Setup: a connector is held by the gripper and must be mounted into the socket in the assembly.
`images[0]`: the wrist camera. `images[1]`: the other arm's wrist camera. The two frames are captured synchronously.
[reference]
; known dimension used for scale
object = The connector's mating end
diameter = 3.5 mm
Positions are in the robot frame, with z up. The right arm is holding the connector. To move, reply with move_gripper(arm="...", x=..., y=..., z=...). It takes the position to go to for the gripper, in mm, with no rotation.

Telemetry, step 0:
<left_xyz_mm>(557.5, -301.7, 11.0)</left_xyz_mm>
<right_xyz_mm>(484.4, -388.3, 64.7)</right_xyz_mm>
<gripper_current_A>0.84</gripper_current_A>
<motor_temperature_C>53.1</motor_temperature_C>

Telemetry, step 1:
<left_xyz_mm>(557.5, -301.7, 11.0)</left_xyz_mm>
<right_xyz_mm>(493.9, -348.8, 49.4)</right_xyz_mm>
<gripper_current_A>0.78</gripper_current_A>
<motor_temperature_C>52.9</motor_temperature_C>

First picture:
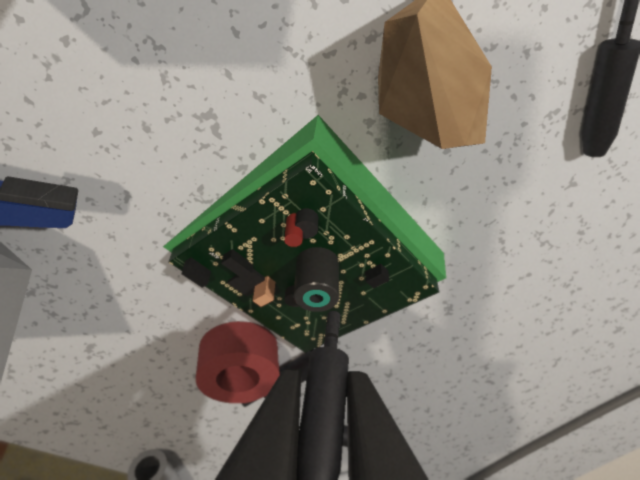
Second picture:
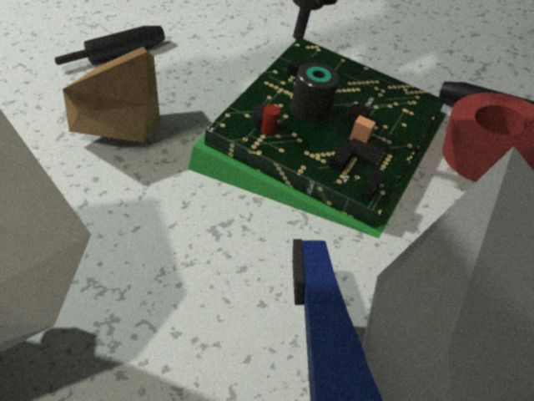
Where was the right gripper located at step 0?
(484.4, -388.3, 64.7)
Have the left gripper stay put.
move_gripper(arm="left", x=557.5, y=-301.7, z=11.0)
